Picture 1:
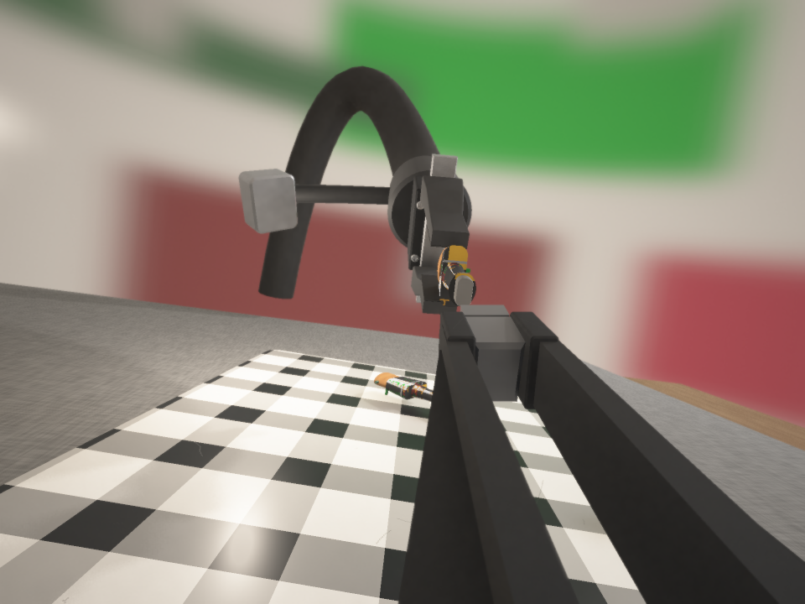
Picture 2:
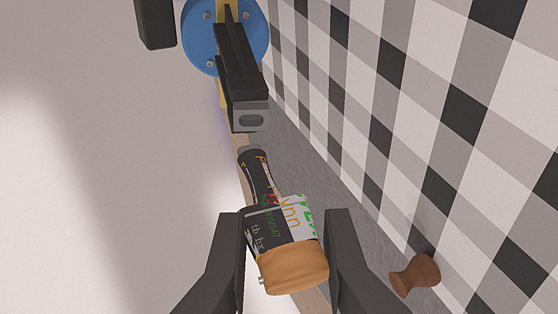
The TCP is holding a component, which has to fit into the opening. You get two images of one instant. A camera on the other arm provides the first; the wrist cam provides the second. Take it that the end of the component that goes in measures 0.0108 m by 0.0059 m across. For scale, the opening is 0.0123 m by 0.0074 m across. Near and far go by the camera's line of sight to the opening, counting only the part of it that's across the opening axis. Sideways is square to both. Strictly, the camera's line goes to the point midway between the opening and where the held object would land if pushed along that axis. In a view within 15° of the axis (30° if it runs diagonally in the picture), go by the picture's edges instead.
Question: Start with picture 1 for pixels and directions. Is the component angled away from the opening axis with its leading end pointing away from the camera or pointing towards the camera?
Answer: towards

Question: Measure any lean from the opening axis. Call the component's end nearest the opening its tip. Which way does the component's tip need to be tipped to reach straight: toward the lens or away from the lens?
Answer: Away from the lens, by 10°.

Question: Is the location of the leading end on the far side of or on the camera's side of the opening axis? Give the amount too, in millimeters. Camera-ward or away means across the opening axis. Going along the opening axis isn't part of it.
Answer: 2.8 mm to the camera's side

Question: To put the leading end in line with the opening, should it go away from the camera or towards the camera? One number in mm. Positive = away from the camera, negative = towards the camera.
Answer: +2.8

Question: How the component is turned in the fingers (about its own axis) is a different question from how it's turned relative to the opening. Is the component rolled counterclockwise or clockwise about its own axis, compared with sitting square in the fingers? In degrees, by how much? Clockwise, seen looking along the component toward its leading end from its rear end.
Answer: 0°

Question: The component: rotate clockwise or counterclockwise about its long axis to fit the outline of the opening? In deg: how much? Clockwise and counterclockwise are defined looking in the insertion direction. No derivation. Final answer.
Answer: 5° clockwise
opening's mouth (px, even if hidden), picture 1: [479, 331]
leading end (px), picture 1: [464, 292]
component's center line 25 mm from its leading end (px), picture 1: [456, 281]
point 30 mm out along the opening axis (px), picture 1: [465, 294]
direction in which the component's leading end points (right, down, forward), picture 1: [-0.02, 0.21, -0.98]
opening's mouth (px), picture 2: [251, 120]
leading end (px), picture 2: [248, 149]
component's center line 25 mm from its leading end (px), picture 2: [263, 187]
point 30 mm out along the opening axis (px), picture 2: [254, 157]
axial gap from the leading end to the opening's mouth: 25.5 mm
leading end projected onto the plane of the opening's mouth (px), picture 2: [246, 118]
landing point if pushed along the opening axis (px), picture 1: [476, 323]
